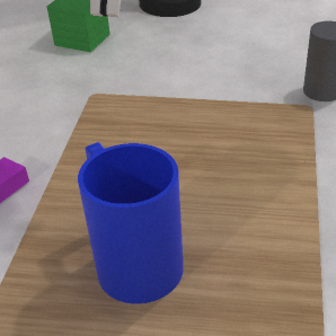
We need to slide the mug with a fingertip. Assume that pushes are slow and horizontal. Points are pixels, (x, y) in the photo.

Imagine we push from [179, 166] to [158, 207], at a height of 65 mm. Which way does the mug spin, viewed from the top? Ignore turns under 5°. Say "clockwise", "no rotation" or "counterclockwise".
clockwise

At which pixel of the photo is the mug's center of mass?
[131, 225]
